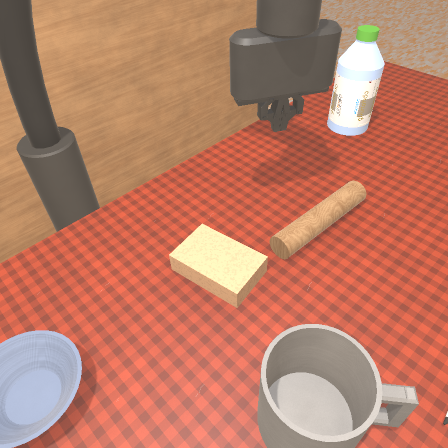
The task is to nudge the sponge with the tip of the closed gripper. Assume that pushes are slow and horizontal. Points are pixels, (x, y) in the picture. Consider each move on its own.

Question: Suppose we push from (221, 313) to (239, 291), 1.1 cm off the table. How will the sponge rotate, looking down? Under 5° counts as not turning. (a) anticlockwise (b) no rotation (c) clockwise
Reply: a

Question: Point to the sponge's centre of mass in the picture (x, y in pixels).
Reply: (218, 263)

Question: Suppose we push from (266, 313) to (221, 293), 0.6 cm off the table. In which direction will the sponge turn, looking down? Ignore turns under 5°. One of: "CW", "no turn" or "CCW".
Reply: CW
